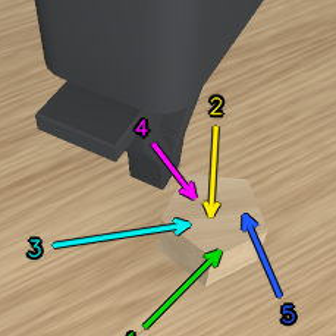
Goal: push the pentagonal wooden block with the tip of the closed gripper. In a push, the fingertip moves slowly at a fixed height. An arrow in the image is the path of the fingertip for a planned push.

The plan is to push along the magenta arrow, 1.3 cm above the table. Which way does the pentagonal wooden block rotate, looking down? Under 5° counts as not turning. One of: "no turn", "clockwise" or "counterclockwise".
no turn
